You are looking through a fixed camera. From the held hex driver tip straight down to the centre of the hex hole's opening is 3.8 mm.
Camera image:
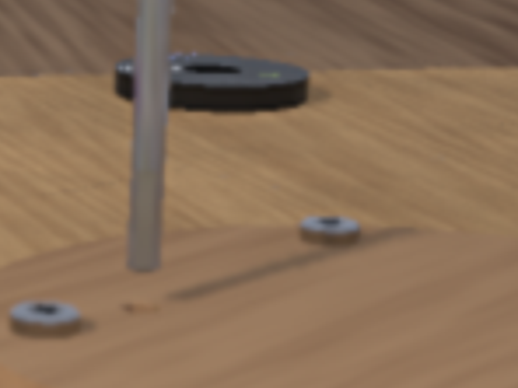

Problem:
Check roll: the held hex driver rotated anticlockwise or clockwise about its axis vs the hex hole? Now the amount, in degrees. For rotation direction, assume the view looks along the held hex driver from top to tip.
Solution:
Can't tell exactly from this view: somewhere between 11° clockwise and 38° anticlockwise. I'd look again from closer, or from another side.
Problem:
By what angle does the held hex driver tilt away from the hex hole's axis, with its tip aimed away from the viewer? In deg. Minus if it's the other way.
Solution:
0
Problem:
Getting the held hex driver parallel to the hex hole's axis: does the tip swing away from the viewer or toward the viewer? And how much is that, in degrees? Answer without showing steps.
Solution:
0°
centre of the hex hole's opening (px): (142, 307)
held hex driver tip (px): (143, 269)
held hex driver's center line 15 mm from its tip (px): (150, 116)
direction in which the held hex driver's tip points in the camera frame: [-0.03, 0.95, 0.30]
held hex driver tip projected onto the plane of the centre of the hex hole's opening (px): (141, 307)
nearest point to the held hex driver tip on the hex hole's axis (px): (143, 269)
